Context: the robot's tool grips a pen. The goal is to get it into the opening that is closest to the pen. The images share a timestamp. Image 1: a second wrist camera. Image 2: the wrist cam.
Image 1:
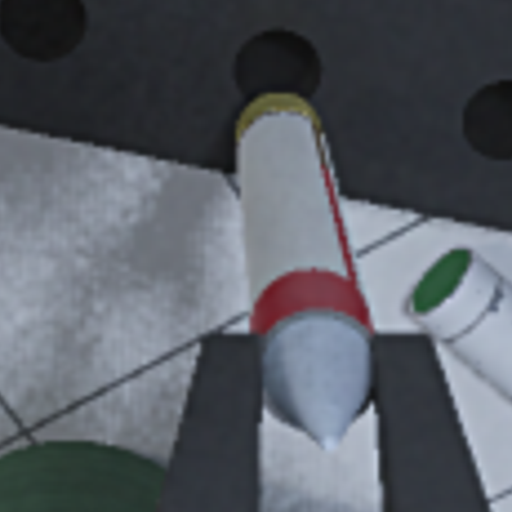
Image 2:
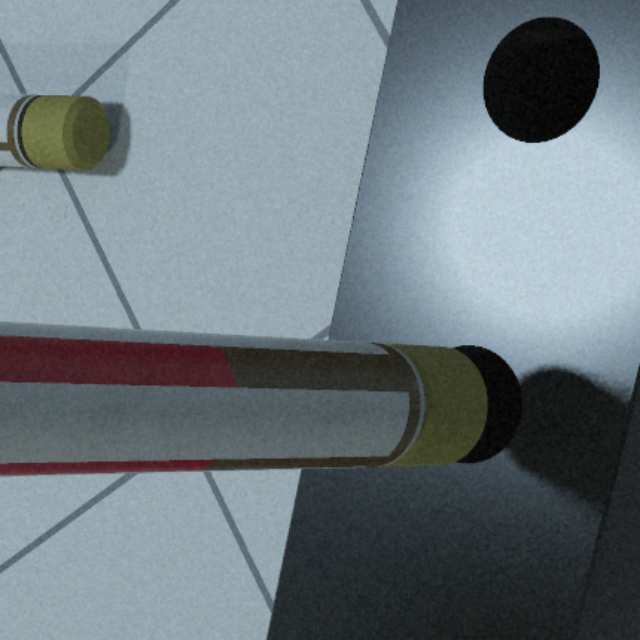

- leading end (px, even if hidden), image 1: (278, 132)
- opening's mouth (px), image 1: (277, 71)
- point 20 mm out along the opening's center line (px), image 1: (280, 132)
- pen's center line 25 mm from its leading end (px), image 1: (287, 184)
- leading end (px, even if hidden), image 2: (444, 406)
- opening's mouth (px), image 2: (466, 404)
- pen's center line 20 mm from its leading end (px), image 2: (294, 403)
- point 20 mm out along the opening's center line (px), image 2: (363, 406)
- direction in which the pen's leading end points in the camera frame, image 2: [0.74, -0.03, 0.67]
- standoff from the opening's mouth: 11.8 mm
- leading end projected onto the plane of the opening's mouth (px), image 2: (501, 405)
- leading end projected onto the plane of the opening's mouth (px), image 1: (277, 96)
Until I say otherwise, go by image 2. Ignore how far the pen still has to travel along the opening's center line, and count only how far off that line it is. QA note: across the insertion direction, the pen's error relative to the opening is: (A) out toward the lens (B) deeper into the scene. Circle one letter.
A
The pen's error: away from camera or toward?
Toward the camera.
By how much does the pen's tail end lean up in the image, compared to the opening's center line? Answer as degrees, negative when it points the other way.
1
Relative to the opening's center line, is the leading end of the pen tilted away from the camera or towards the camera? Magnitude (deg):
10° towards
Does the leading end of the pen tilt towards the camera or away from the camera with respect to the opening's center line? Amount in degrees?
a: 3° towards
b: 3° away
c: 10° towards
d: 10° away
c
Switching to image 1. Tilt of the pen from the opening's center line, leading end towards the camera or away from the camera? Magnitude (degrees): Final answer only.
10° away
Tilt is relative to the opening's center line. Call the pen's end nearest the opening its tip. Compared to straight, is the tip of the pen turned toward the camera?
No
